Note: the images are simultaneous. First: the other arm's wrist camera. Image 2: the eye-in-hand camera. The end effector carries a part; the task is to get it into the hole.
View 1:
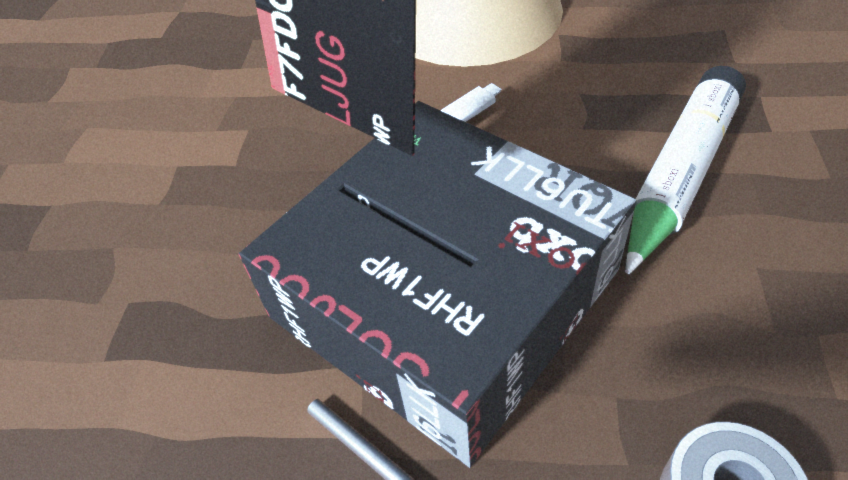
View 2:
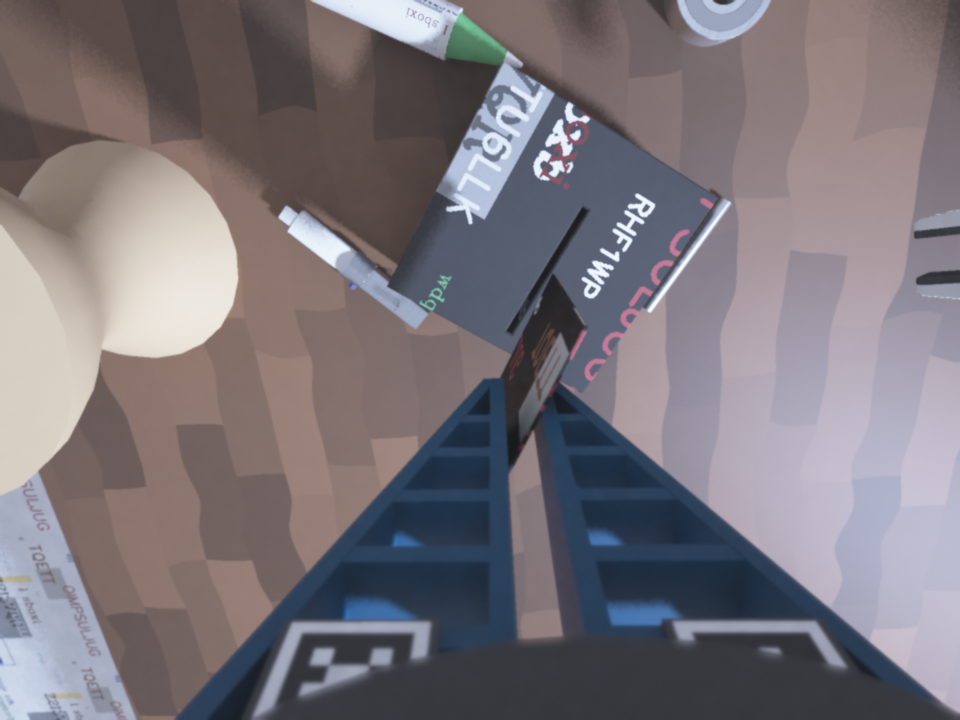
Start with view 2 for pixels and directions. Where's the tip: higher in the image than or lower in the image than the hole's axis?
Lower
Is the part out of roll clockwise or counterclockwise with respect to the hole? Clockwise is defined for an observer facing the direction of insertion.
Counterclockwise
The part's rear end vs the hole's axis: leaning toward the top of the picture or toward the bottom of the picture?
Up
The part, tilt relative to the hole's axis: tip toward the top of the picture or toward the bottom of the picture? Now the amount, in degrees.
6° down
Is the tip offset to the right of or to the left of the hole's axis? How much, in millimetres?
12 mm left
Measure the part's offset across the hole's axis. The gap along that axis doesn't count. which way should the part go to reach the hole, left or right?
right
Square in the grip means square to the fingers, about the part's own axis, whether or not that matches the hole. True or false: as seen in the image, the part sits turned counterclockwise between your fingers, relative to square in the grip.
False
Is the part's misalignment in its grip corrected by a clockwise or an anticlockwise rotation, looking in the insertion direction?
Anticlockwise
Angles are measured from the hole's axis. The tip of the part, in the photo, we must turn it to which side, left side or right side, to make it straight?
left
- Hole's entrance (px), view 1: (403, 222)
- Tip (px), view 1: (339, 120)
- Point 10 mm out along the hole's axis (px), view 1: (400, 201)
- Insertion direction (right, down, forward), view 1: [0.08, 0.63, 0.77]
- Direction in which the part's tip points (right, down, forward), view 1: [-0.02, 0.65, 0.76]
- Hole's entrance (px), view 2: (545, 273)
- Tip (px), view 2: (517, 344)
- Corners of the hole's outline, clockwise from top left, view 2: (582, 206), (588, 210), (511, 334), (506, 331)
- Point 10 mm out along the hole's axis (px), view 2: (548, 278)
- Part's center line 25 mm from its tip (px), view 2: (518, 364)
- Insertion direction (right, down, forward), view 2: [0.02, -0.35, 0.94]
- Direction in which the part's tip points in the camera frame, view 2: [0.05, -0.26, 0.96]
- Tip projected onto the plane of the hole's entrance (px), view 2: (514, 318)
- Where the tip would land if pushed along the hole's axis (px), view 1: (356, 192)
